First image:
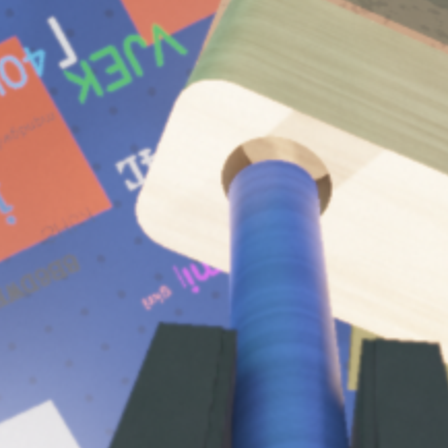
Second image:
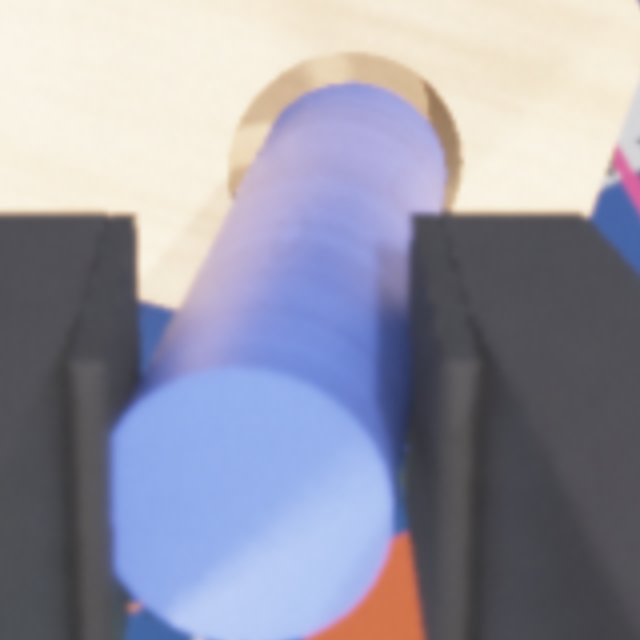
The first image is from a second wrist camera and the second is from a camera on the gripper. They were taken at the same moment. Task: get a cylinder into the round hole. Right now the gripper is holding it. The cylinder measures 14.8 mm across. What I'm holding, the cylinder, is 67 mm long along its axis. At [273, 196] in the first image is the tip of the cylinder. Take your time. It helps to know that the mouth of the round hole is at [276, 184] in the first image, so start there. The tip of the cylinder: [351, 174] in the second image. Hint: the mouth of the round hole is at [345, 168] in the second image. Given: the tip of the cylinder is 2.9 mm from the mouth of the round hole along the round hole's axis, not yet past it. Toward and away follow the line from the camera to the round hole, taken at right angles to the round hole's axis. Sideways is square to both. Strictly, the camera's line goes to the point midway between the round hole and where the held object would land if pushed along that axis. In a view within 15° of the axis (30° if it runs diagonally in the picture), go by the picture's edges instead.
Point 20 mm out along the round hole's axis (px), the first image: [251, 259]
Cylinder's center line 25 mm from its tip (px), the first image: [280, 298]
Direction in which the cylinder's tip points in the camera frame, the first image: [-0.10, -0.51, 0.85]
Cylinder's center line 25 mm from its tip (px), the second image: [321, 265]
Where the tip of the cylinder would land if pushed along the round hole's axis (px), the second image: [345, 165]
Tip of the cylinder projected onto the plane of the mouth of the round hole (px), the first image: [276, 186]
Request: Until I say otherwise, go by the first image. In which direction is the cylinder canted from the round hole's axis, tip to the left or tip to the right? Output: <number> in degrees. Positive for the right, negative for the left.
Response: -13.2
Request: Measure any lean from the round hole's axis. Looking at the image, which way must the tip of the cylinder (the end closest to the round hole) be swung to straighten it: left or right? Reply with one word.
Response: right
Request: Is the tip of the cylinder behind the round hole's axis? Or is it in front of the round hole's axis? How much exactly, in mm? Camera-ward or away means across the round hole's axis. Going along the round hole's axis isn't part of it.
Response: 0.3 mm behind
